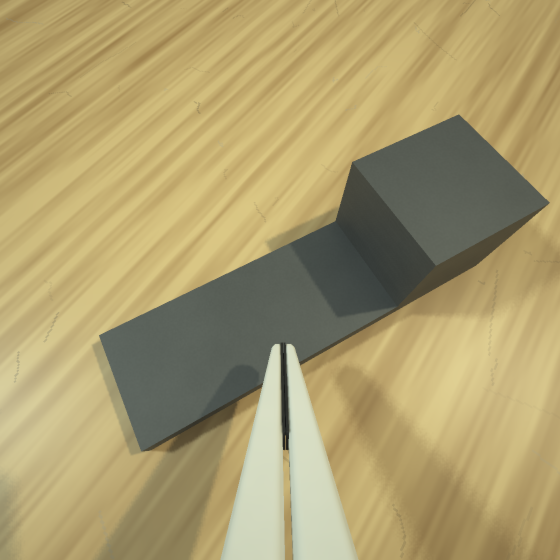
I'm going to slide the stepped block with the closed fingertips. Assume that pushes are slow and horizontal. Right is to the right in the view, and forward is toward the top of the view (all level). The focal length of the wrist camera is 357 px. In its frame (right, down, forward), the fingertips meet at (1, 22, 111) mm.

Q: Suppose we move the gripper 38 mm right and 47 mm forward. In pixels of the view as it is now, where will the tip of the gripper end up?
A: (385, 224)

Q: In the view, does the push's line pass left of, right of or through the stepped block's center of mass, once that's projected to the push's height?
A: Through it

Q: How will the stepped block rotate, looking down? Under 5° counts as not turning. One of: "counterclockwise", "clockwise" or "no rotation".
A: no rotation

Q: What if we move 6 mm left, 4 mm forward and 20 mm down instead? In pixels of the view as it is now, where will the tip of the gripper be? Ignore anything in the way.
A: (266, 351)

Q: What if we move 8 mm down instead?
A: (282, 355)

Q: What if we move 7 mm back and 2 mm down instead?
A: (282, 375)
